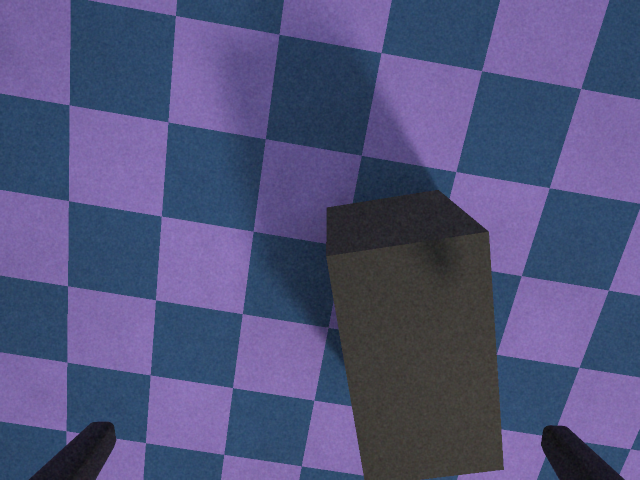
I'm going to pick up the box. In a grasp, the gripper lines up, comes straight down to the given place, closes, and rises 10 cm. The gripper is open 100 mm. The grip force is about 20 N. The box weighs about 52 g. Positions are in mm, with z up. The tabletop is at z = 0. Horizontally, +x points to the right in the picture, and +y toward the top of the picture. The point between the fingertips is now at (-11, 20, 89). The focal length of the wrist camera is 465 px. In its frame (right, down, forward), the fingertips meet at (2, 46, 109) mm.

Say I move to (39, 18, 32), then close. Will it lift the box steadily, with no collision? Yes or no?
Yes

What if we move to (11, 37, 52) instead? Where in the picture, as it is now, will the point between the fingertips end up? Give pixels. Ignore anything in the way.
(401, 301)

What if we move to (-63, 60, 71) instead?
(120, 247)

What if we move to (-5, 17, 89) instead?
(351, 445)
